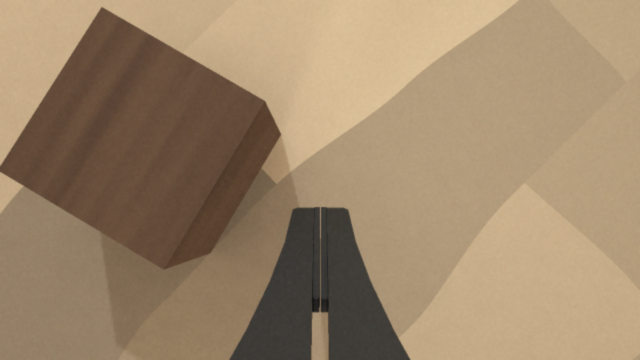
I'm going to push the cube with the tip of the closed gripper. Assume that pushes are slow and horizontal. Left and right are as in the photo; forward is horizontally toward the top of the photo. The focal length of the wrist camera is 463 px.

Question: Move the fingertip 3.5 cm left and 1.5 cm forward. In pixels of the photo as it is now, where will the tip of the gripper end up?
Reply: (201, 162)

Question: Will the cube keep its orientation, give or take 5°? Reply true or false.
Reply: true
